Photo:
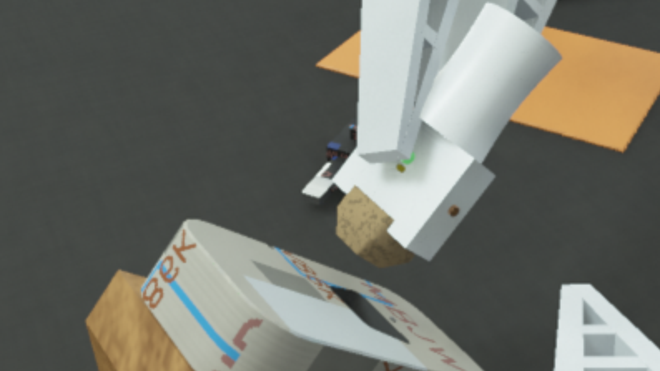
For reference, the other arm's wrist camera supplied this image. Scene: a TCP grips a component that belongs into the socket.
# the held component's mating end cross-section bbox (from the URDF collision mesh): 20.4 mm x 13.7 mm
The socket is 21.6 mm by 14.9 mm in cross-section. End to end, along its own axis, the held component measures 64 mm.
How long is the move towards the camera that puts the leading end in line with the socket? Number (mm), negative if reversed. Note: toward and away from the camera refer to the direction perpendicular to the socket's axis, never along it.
+7
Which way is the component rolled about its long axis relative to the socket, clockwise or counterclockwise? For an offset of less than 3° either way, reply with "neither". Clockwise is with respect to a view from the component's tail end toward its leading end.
neither
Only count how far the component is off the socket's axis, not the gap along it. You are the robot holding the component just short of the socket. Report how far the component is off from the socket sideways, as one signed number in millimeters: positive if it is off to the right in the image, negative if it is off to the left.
-10 mm
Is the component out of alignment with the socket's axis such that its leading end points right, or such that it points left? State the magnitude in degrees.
left, 3°
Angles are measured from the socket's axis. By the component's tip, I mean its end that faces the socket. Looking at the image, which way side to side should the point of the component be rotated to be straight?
Right
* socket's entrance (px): (366, 311)
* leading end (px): (356, 249)
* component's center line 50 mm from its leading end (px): (487, 78)
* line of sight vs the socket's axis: 77°
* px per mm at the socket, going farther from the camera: 1.0
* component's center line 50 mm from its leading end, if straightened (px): (477, 70)
